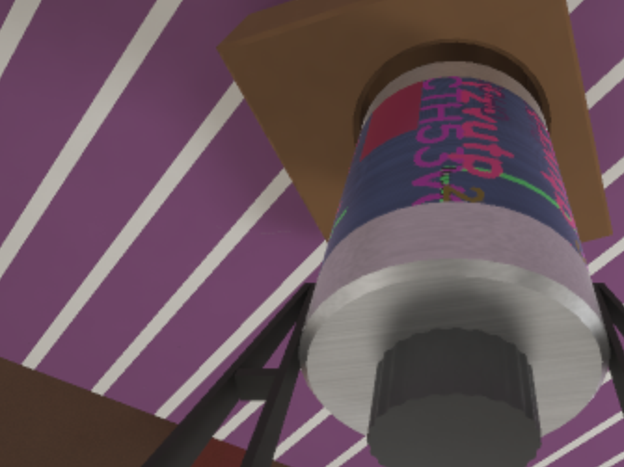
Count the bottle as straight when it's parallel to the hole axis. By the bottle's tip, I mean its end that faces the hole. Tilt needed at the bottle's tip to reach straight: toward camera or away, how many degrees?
Away, 2°
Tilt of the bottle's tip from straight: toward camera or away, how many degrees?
Toward, 2°
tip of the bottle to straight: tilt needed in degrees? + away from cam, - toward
+2°
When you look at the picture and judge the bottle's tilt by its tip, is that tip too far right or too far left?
The tip is too far right.
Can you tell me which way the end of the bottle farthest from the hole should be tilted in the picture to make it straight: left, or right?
Right
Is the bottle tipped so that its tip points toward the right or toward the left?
Its tip points toward the right.
